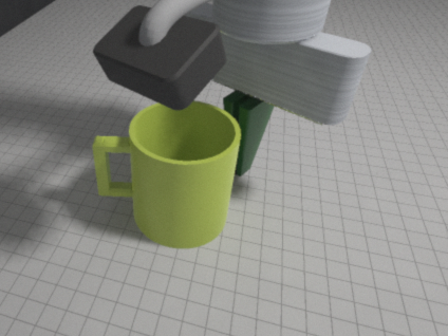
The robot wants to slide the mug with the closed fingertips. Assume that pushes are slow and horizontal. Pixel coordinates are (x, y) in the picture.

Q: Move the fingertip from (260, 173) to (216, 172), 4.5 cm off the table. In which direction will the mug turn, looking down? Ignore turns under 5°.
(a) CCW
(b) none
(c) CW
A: b
